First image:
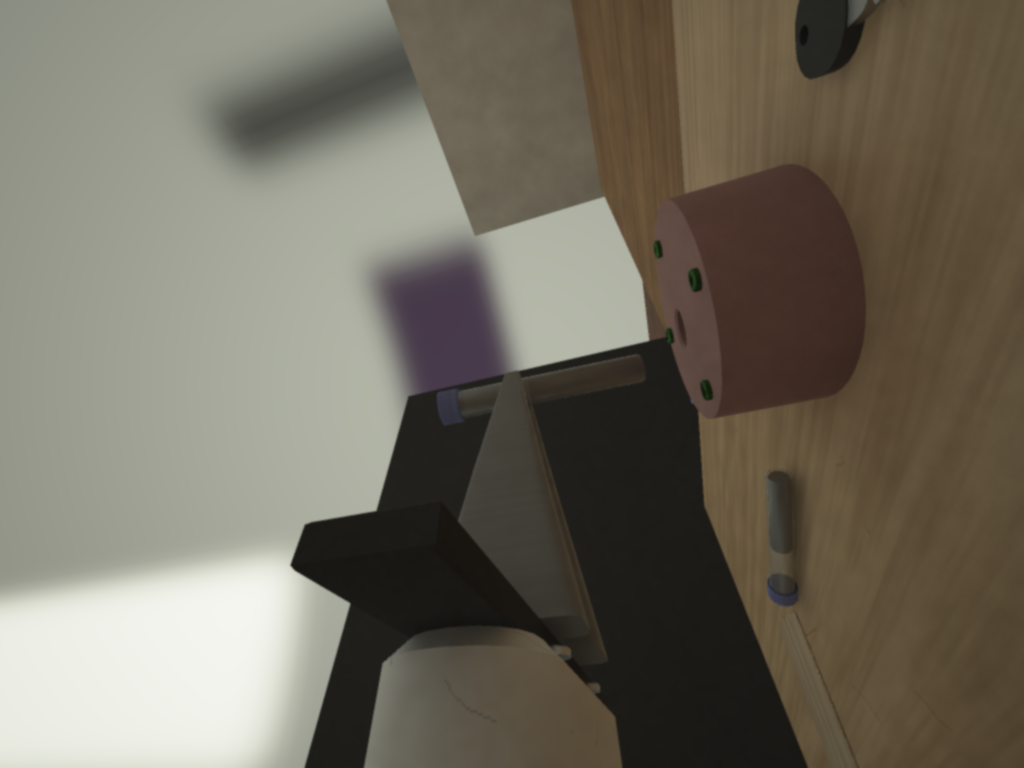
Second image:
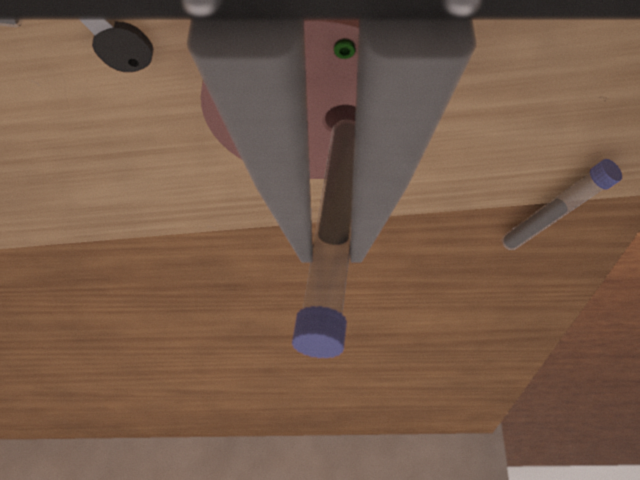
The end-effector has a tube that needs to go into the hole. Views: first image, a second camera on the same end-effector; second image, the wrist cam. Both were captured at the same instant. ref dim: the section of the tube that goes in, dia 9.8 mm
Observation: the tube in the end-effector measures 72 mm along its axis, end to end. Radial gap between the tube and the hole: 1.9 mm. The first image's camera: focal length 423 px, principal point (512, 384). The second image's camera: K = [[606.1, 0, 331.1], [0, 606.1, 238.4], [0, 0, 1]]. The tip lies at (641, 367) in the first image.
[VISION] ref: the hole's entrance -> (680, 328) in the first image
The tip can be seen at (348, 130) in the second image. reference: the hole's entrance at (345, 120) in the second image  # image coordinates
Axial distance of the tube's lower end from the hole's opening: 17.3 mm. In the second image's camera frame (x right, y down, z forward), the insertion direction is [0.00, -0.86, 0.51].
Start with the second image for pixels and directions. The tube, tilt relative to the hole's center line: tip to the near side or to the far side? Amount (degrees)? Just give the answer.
Far side, 5.8°
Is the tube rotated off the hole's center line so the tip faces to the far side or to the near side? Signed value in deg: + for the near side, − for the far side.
-5.8
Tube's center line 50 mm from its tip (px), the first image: (502, 396)
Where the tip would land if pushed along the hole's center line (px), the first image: (692, 356)
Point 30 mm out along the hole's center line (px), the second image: (346, 192)
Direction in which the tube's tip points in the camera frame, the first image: [0.98, -0.20, -0.06]
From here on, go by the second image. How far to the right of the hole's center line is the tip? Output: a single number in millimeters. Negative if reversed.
1.0
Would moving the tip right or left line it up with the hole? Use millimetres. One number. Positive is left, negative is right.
1.0
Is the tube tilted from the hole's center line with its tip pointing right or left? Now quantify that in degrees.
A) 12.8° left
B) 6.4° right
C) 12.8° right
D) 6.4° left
B
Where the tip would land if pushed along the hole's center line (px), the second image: (347, 88)
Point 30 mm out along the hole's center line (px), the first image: (598, 347)
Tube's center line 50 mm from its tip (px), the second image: (329, 266)
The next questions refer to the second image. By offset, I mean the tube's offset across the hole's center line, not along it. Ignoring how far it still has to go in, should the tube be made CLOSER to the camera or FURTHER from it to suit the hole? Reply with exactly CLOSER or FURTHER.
FURTHER
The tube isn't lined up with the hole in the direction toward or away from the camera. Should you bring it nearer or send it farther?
Farther
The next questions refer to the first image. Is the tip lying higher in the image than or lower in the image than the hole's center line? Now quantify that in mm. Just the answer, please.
Lower, 10.5 mm
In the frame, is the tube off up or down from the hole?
down
